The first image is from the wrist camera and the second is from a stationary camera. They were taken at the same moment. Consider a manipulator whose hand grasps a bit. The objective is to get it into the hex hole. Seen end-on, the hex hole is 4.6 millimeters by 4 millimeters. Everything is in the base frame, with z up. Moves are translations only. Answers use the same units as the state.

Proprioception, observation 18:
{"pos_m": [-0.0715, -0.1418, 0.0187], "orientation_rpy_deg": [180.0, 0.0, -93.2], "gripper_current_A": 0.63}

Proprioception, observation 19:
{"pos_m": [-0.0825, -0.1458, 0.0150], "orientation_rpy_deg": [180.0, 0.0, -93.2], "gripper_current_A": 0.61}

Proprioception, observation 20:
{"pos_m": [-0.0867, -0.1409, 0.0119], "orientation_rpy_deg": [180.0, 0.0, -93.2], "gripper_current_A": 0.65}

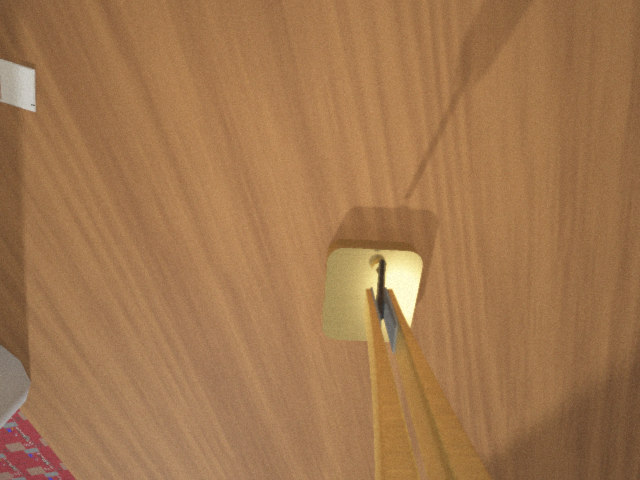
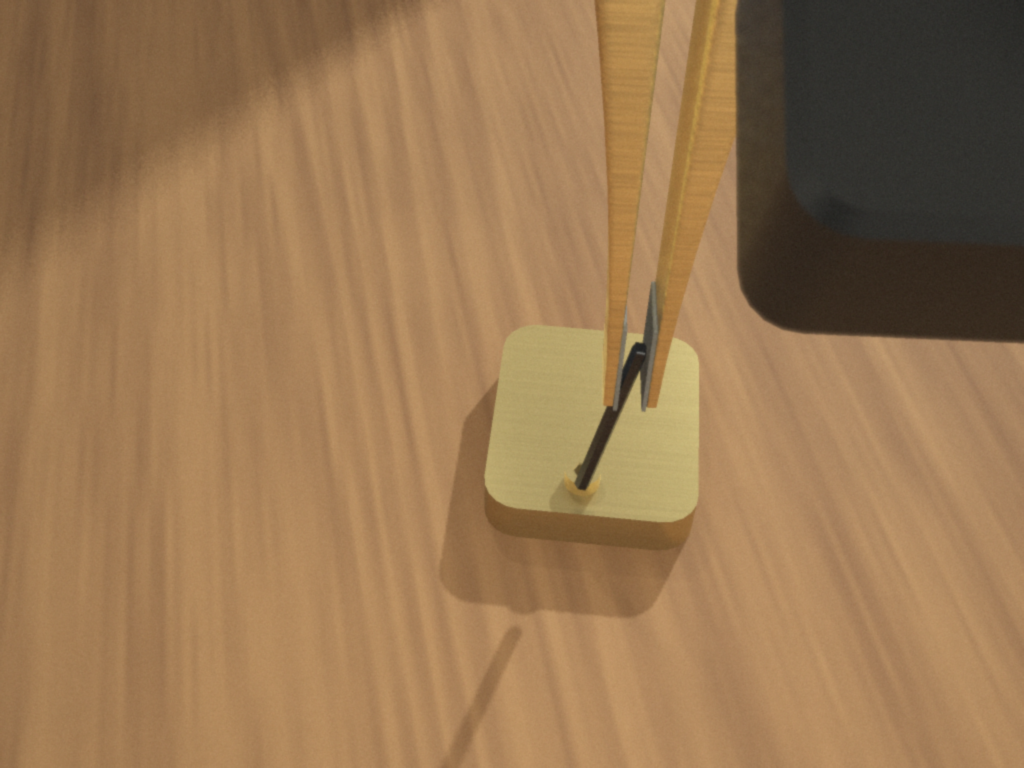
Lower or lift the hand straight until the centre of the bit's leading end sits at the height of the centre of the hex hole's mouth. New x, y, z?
[-0.0867, -0.1409, 0.0100]
